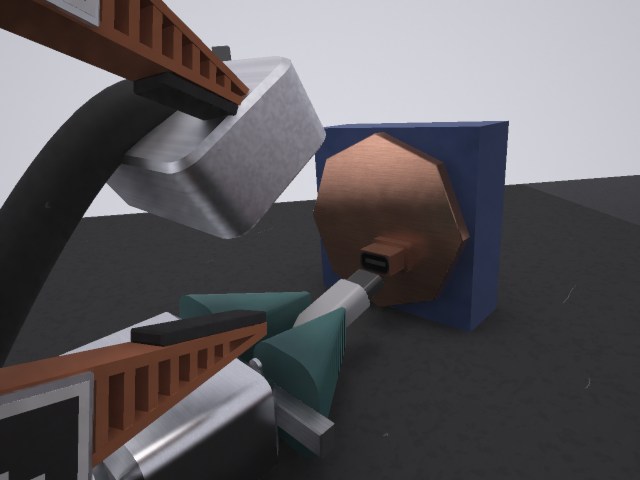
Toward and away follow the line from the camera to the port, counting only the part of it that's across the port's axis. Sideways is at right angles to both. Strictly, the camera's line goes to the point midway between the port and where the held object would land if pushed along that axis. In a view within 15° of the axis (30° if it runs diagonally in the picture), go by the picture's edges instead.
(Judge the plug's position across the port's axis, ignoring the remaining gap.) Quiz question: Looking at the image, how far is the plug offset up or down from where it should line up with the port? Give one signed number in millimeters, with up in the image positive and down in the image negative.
-5.4 mm
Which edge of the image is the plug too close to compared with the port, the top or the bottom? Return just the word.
bottom
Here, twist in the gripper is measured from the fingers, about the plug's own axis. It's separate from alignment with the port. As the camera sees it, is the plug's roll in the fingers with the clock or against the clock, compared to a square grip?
against the clock
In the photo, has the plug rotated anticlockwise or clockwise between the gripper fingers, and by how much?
It has rotated 7° anticlockwise between the fingers.
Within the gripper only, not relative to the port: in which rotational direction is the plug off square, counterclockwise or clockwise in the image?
Counterclockwise
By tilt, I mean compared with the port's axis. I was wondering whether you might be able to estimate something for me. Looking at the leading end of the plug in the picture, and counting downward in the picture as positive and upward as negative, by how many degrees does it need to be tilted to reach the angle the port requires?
+12°
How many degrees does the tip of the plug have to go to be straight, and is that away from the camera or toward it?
16°, away from the camera
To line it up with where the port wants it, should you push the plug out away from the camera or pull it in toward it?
Push out
